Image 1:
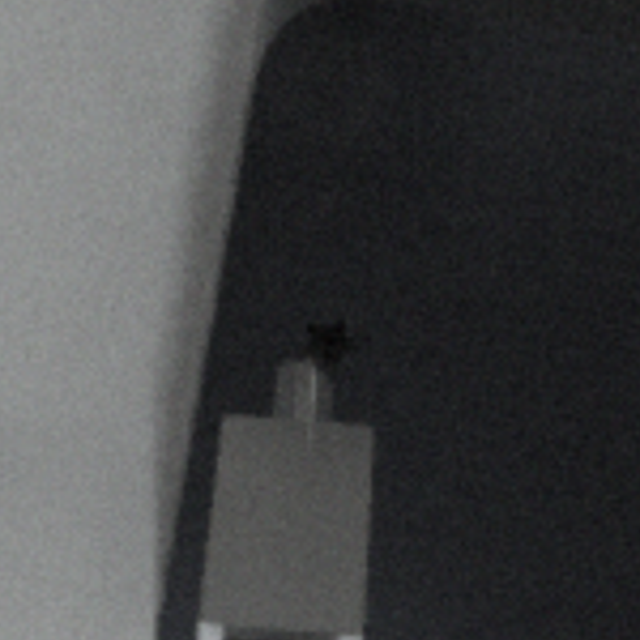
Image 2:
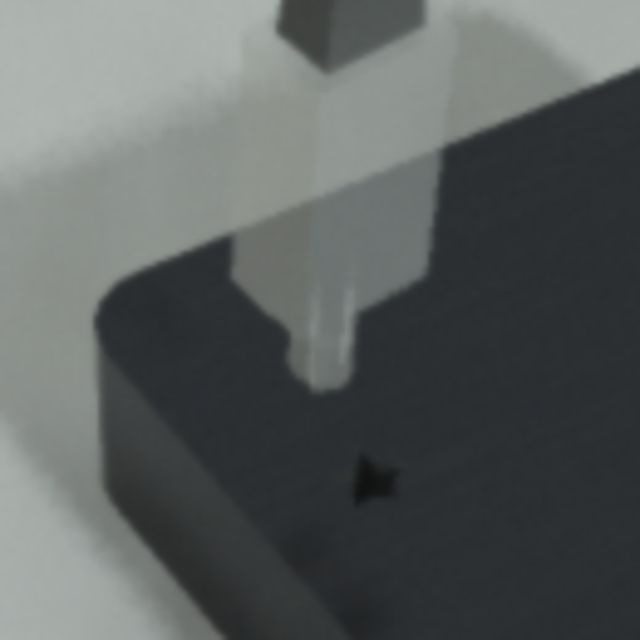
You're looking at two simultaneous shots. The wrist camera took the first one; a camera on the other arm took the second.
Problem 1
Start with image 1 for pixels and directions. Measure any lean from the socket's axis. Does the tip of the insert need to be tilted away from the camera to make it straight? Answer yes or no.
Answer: yes
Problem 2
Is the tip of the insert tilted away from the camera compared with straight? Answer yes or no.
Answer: no
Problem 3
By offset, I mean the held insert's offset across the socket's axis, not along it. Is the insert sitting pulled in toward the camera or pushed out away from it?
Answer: Pulled in toward the camera, 3.2 mm.
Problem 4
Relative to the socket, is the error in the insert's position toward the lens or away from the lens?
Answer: Toward the lens
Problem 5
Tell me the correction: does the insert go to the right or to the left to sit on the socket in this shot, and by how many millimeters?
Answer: To the right, 1.7 millimeters
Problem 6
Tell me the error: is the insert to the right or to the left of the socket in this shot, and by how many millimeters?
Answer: To the left, 1.7 millimeters
